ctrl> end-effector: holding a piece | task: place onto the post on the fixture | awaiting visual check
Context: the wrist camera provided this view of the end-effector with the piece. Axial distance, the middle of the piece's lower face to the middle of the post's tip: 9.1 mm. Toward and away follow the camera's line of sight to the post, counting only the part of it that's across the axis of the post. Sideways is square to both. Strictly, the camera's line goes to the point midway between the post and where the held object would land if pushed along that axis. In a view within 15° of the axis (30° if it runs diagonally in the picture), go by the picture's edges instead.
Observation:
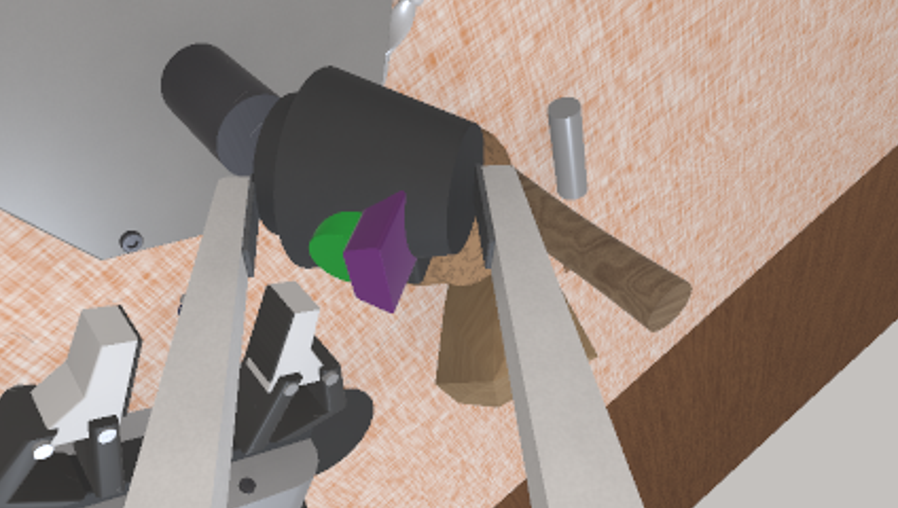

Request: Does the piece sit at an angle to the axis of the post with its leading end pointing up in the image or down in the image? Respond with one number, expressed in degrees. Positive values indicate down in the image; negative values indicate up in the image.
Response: 30

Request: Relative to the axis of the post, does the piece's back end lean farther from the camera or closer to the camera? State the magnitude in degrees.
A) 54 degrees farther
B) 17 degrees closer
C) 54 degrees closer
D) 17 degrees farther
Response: D

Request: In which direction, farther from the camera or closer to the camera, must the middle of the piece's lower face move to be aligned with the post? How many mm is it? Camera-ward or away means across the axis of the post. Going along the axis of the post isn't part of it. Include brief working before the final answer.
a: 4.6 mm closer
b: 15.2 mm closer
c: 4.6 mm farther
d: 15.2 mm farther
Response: Leading end at (288, 164), post at (258, 137)
Gap along the axis ≈ 9.1 mm
Pushed straight on, it lands at (269, 147)
Its miss has a component of 15.8 px farther from the camera
Scale that way ≈ 3.44 px/mm
Offset = 15.8 / 3.44 = 4.6 mm
Answer: a
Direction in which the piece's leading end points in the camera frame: [-0.90, -0.18, 0.40]
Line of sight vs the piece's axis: 62 degrees
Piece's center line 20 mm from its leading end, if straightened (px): (334, 207)
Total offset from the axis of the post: 4.6 mm
